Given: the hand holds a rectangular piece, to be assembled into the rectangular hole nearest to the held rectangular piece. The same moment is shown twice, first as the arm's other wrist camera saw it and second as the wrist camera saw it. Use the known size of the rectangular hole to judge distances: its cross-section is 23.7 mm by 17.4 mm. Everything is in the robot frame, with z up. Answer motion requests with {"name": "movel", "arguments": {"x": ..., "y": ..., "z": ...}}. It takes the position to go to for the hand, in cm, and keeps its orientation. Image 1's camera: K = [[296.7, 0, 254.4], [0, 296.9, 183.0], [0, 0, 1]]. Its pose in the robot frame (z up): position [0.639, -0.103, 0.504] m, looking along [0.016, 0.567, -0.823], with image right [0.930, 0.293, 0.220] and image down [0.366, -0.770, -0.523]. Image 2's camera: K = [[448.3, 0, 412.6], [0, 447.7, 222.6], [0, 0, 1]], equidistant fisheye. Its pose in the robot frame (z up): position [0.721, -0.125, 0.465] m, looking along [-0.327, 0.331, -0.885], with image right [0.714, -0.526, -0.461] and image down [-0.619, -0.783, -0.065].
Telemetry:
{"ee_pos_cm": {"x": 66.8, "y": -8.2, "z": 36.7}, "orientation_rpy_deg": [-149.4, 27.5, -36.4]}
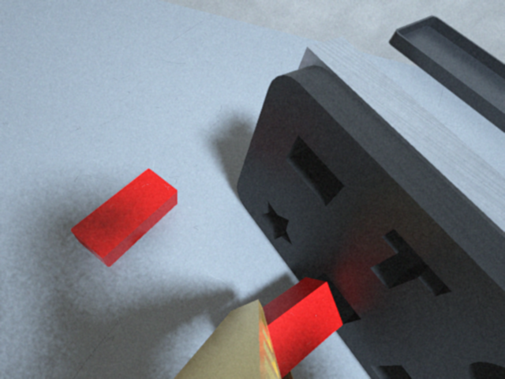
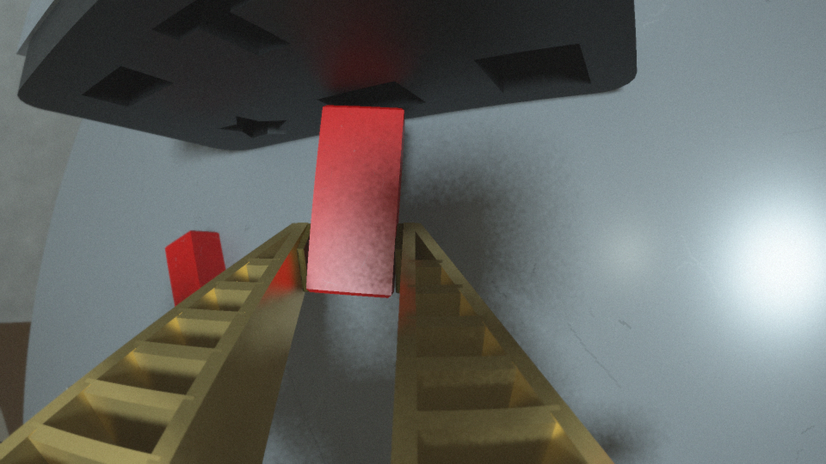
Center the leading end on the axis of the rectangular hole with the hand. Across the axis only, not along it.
{"name": "movel", "arguments": {"x": 67.0, "y": -8.4, "z": 36.8}}

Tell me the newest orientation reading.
[-149.4, 27.5, -36.4]
